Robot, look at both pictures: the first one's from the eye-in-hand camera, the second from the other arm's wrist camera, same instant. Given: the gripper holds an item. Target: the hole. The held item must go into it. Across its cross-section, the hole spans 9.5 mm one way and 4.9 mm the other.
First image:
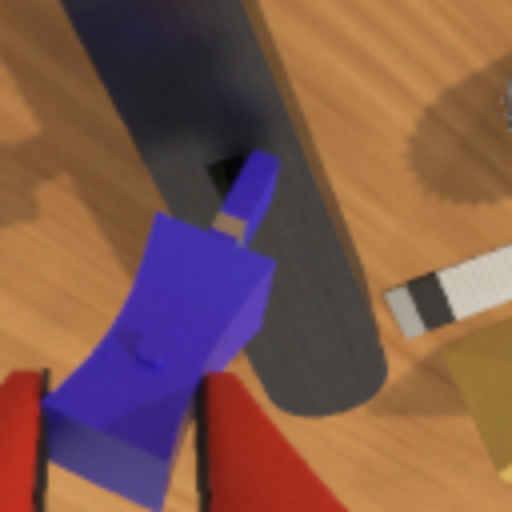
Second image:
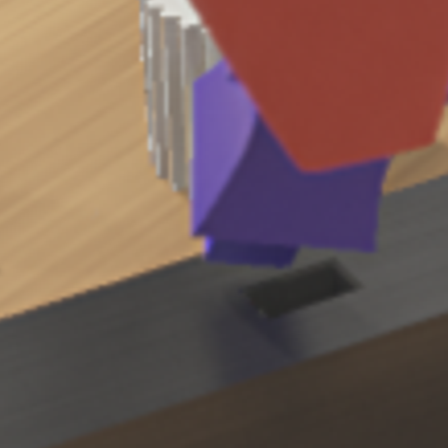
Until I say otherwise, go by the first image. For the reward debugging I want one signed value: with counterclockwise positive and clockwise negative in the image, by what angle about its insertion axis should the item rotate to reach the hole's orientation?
25°
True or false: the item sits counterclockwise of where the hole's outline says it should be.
False.
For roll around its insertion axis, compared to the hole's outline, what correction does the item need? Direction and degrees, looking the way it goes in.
Counterclockwise 25°
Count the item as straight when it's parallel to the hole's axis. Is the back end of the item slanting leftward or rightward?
It slants leftward.
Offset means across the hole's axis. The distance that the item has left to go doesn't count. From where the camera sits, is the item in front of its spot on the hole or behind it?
in front
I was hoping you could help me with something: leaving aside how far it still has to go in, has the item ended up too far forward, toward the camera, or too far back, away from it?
forward
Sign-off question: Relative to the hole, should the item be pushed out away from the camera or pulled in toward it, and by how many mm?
Out away from the camera, 4 mm
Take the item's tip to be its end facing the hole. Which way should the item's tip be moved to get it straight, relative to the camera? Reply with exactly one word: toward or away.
away
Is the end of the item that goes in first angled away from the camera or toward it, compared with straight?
toward
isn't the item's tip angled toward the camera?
yes
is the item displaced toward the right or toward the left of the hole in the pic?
toward the right
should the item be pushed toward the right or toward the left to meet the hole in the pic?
toward the left
